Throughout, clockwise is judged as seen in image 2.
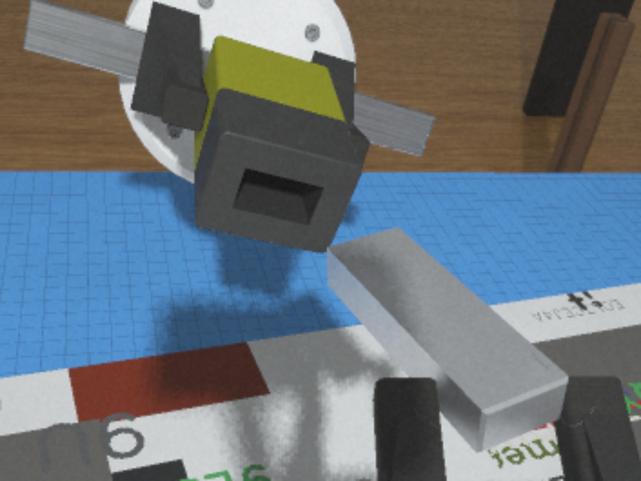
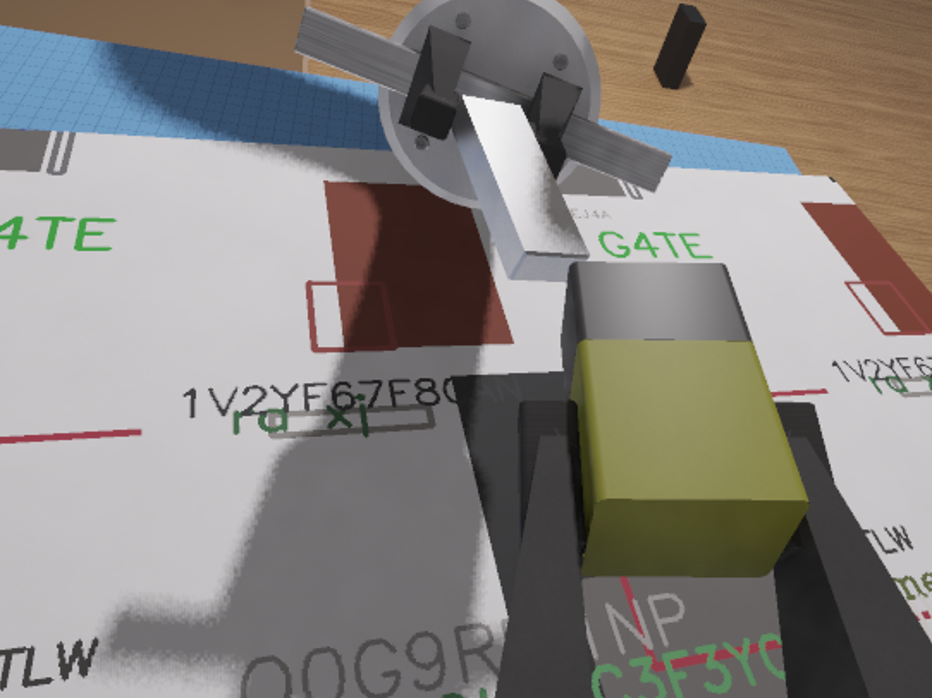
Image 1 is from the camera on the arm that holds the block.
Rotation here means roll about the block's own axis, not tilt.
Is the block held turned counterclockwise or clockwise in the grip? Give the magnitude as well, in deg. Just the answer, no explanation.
clockwise, 2 degrees

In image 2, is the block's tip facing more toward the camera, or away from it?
toward
